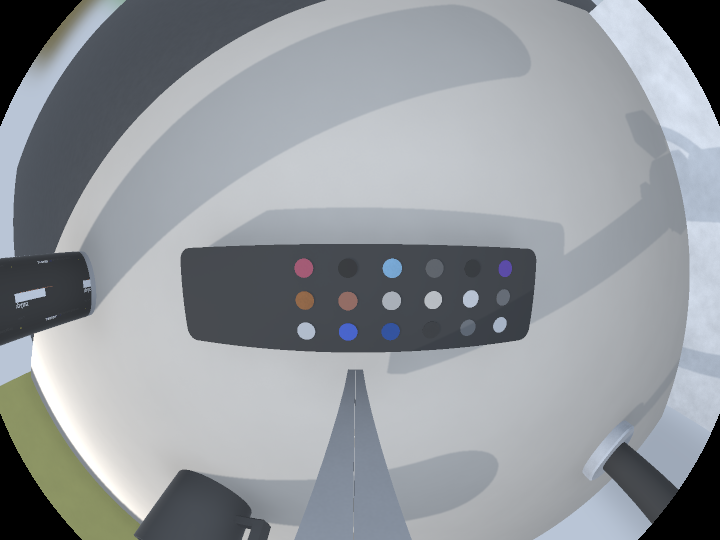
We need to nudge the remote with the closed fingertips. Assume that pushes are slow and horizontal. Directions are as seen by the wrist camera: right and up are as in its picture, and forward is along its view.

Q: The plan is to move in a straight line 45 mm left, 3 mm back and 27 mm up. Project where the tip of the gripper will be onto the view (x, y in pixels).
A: (252, 322)

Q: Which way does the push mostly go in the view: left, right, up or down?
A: left

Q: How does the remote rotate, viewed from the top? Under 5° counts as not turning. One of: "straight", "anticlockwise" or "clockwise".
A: clockwise
